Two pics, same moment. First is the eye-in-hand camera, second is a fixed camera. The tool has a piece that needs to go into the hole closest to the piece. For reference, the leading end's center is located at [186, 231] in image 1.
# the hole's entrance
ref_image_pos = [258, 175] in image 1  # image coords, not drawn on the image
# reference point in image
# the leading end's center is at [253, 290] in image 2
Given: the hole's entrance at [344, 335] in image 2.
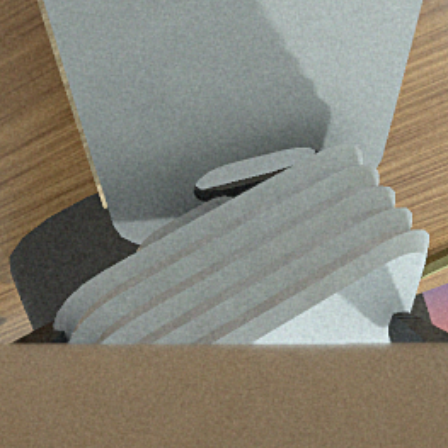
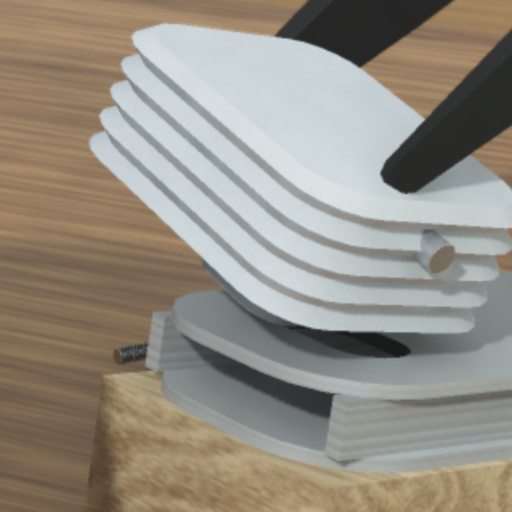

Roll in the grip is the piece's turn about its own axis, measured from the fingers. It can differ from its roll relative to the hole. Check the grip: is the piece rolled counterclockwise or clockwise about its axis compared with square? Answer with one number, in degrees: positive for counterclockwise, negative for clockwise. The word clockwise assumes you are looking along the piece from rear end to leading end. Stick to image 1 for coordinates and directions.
3
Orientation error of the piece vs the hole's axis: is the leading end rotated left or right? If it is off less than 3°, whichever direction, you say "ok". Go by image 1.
Left
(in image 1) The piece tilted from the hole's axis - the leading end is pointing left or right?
Left
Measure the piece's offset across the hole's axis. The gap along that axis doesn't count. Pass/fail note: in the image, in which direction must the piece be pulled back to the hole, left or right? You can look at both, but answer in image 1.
Right
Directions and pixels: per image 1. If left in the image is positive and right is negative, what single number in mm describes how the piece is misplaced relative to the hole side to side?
+14.3 mm
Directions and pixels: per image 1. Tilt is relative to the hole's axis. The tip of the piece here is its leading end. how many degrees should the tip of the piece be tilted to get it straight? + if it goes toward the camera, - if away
+3°
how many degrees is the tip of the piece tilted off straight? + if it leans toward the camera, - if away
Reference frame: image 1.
-3°
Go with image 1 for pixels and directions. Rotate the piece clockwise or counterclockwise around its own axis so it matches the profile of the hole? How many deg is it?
0°
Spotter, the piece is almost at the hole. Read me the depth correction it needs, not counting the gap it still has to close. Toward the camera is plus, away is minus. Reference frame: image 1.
+5.7 mm
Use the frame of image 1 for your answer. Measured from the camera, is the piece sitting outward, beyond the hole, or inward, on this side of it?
Outward
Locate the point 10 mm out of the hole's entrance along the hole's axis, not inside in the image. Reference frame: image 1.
[275, 228]
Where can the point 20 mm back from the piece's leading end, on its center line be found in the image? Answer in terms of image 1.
[248, 321]
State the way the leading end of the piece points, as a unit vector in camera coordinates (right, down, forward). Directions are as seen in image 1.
[-0.53, -0.77, 0.37]
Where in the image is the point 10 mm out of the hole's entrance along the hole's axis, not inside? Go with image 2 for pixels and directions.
[355, 270]
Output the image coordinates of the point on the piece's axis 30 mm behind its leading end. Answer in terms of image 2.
[330, 117]
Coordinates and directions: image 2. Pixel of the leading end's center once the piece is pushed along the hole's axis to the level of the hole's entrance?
[250, 312]
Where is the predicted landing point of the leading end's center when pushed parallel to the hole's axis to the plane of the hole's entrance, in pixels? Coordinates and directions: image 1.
[181, 214]
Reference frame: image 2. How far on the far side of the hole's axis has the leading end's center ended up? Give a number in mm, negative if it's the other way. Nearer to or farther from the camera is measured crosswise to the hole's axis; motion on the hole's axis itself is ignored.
5.0
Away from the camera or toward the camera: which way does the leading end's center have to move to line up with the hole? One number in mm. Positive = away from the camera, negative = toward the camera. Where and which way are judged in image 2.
-5.0
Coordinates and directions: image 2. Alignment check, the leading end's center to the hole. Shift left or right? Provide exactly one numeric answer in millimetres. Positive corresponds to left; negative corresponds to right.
-14.6
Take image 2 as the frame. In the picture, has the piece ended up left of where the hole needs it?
Yes
